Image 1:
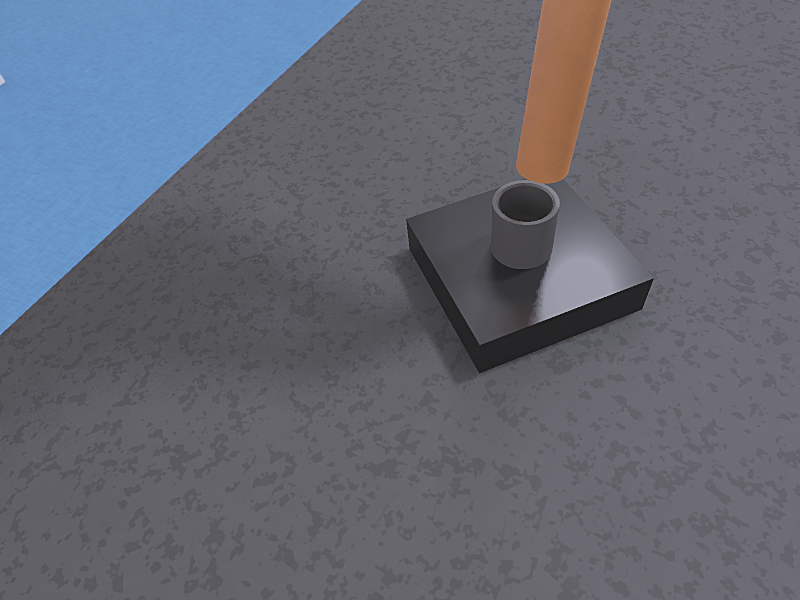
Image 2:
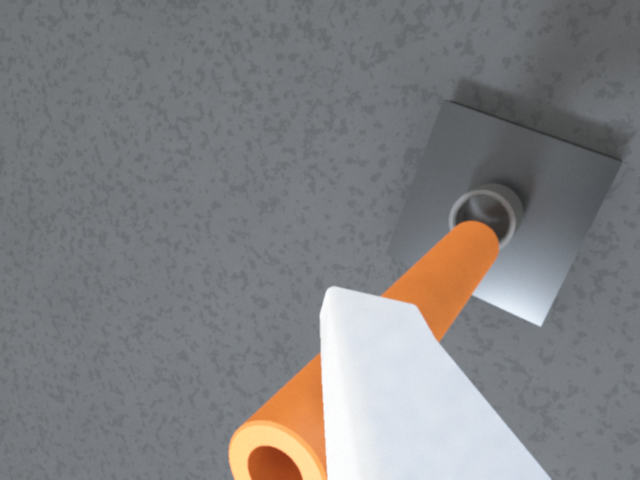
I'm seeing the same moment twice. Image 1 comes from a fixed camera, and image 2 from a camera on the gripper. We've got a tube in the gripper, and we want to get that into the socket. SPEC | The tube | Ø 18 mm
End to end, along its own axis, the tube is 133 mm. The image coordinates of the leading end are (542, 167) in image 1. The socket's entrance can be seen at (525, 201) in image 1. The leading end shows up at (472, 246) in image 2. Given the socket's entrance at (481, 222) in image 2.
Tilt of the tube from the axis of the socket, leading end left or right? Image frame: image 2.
right
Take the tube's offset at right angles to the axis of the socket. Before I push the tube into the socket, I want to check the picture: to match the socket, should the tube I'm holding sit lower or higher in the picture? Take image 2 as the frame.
higher
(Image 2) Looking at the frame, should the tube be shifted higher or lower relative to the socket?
Higher
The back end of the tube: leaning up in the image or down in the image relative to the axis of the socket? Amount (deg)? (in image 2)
down, 4 deg
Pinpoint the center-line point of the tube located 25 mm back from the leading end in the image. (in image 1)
(555, 101)
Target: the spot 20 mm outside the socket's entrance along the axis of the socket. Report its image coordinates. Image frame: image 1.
(530, 156)
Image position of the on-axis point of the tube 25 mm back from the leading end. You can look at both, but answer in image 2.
(454, 267)
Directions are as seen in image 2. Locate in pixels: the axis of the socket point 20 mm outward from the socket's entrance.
(470, 231)
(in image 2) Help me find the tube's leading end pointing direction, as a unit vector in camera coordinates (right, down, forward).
[0.46, -0.26, 0.85]
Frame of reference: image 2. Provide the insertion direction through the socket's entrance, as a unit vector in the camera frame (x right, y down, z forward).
[0.43, -0.19, 0.88]
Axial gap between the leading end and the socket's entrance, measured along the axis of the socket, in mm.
12.0 mm
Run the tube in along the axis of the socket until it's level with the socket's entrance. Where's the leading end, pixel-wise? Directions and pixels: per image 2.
(479, 239)
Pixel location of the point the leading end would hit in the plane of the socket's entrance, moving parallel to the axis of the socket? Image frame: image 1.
(539, 193)
